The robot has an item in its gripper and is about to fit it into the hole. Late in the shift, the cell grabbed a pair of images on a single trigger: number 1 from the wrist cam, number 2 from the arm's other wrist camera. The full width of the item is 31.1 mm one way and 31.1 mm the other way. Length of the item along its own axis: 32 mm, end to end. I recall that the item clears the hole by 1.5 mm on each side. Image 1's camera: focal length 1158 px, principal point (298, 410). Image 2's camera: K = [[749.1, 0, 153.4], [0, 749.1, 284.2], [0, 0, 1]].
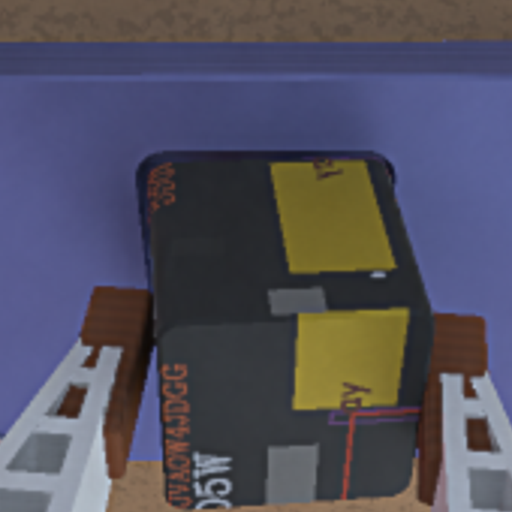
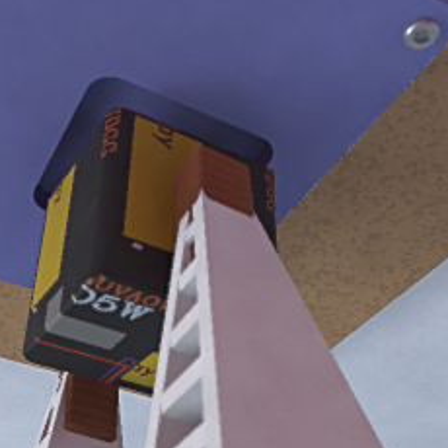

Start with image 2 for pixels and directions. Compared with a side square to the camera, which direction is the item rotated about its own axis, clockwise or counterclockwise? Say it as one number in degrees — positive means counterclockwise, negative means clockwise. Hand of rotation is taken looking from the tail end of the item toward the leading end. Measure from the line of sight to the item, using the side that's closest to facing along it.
-25.7

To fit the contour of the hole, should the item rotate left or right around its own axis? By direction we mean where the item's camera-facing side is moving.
Left

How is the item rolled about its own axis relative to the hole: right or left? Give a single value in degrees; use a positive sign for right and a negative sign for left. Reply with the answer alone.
2.3

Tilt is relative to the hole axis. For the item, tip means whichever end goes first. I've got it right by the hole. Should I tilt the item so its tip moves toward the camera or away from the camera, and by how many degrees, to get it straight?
Tip away from the camera, 6.2°

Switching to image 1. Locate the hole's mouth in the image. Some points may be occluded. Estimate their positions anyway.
(267, 256)

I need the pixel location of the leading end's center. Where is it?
(266, 255)

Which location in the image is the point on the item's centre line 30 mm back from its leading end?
(291, 407)

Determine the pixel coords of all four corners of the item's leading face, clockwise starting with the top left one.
(151, 164), (384, 157), (365, 334), (161, 343)

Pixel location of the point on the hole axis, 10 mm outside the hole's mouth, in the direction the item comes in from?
(266, 302)

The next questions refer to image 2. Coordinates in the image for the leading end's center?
(156, 188)

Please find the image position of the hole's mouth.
(148, 177)

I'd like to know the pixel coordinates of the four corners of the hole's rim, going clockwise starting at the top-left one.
(97, 68), (283, 146), (187, 259), (26, 204)

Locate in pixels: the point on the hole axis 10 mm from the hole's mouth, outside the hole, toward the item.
(146, 218)

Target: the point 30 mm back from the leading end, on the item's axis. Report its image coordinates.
(146, 338)

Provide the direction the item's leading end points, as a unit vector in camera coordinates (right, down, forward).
[0.06, -0.85, 0.52]

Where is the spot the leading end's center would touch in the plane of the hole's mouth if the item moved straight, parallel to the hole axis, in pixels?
(157, 180)

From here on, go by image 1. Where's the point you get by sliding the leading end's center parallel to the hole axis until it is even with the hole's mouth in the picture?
(266, 246)
